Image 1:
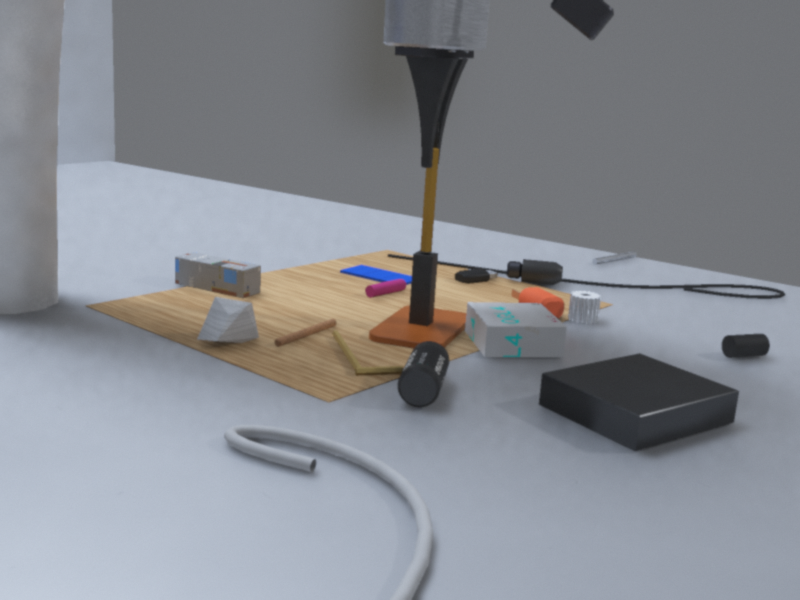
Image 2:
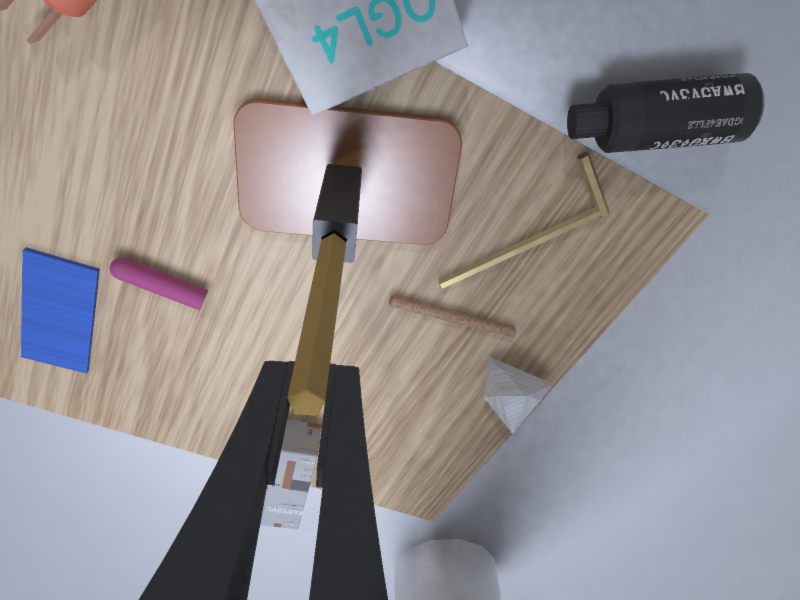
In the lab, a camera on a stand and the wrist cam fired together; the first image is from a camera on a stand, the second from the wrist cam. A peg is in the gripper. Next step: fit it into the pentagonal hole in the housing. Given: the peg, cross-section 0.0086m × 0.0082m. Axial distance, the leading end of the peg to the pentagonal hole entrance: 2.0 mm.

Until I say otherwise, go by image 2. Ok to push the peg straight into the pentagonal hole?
Yes. It's lined up and straight, so slide it straight in.
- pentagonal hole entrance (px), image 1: (425, 253)
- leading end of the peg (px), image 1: (425, 251)
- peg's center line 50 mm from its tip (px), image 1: (430, 183)
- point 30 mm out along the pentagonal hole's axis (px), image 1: (428, 213)
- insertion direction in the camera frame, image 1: [-0.06, 0.96, 0.26]
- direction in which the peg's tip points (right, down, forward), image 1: [-0.06, 0.96, 0.25]
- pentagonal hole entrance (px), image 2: (334, 242)
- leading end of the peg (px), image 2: (333, 244)
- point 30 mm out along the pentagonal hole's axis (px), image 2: (326, 289)
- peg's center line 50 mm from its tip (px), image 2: (318, 334)
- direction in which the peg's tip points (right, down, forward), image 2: [-0.02, -0.56, 0.83]
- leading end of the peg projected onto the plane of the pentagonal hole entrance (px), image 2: (334, 242)
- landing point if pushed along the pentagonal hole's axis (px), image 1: (425, 253)
